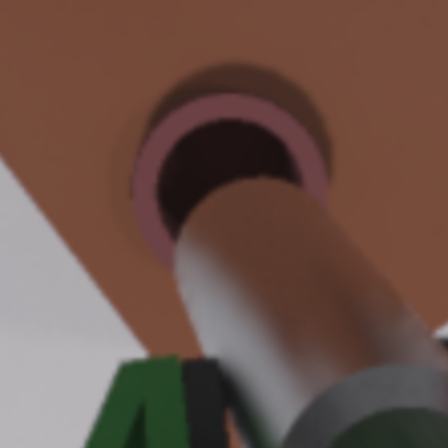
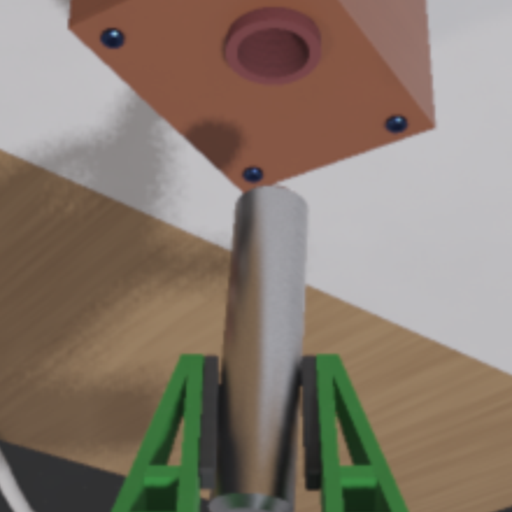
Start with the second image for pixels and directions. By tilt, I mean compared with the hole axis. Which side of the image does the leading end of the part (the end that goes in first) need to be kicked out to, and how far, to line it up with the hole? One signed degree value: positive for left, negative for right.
3°
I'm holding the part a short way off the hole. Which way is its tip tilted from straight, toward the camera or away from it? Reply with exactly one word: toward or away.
away
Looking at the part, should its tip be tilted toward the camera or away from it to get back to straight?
toward
